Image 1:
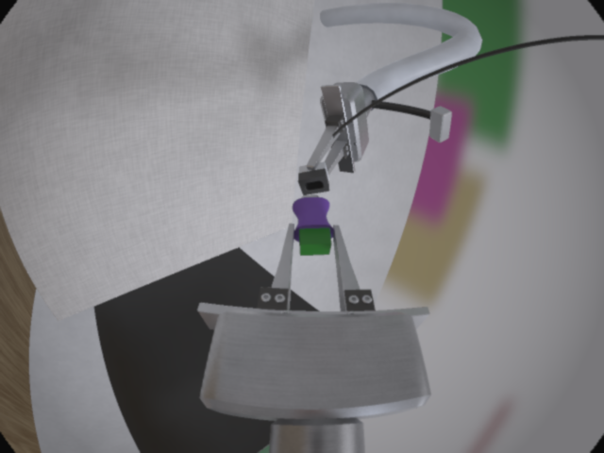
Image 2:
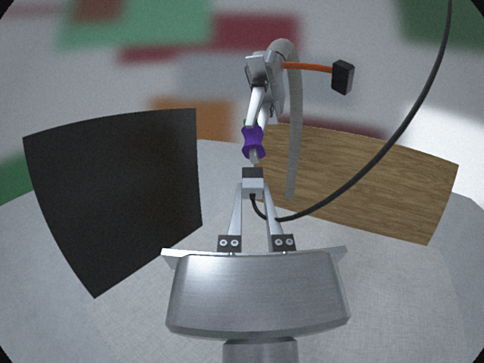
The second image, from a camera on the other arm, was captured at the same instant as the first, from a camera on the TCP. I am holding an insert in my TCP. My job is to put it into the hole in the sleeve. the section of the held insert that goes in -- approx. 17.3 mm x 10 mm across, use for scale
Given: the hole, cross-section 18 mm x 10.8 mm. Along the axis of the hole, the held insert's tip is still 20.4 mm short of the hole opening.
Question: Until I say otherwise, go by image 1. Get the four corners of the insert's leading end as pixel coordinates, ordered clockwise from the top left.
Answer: [301, 195], [319, 194], [318, 201], [301, 202]
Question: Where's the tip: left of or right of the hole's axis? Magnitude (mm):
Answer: 4 mm left
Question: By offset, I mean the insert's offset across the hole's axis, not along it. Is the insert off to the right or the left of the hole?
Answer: It's off to the left.
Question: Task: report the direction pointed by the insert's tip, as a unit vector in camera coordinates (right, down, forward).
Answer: [-0.06, -0.80, 0.60]
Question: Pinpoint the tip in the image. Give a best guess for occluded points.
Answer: [310, 198]
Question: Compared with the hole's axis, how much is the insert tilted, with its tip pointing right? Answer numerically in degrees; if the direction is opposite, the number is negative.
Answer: -5
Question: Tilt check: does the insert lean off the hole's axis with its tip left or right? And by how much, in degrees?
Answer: 5 degrees left
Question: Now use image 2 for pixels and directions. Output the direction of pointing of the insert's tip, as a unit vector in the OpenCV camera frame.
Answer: [0.02, 0.92, -0.39]
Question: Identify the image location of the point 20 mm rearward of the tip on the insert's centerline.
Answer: [253, 146]
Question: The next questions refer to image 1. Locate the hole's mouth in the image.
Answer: [314, 186]
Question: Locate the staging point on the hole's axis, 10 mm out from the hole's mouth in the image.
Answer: [314, 193]
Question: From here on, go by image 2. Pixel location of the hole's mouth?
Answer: [251, 174]
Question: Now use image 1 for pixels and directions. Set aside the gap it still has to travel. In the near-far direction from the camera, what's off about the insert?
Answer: It's too near the camera.
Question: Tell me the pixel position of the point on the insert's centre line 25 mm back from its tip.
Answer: [312, 219]
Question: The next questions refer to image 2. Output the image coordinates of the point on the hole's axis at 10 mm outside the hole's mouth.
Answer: [251, 166]
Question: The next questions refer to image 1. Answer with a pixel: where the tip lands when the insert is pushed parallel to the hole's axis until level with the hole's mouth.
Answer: [310, 184]
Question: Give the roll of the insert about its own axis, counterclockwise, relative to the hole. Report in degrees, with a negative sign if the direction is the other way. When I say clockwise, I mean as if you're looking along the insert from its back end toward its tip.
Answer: -16
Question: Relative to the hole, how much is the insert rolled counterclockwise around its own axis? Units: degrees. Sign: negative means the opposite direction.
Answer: -16
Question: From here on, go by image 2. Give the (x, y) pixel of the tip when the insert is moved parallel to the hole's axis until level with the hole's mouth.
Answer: [254, 175]
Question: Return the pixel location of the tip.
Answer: [254, 160]
